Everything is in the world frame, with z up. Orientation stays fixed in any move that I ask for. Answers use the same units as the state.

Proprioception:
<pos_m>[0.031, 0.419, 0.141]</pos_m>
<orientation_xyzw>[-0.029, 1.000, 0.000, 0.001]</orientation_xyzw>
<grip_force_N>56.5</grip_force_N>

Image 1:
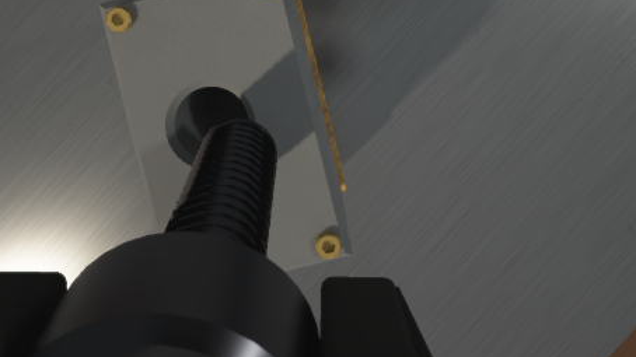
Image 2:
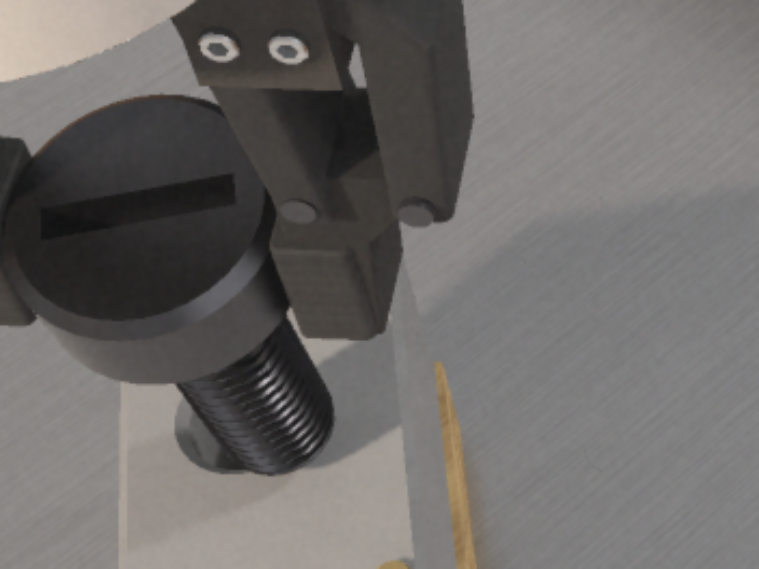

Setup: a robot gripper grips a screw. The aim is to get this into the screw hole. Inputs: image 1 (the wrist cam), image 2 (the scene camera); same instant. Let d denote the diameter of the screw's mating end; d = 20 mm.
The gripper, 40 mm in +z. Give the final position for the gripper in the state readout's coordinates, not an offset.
[0.031, 0.419, 0.181]
